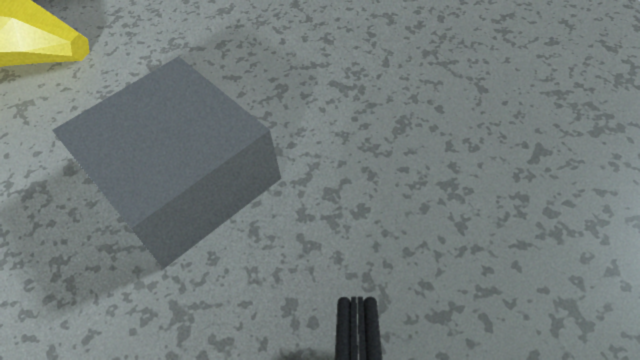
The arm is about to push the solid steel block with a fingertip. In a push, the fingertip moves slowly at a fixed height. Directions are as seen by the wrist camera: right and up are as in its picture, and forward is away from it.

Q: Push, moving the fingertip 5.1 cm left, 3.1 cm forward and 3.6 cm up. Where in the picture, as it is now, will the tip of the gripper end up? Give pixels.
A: (198, 180)

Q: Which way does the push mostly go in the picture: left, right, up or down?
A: left

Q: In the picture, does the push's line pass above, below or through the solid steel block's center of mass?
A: Through it

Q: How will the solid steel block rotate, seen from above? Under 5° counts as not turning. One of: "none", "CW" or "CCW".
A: none

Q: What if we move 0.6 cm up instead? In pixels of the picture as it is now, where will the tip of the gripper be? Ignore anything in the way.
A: (357, 289)
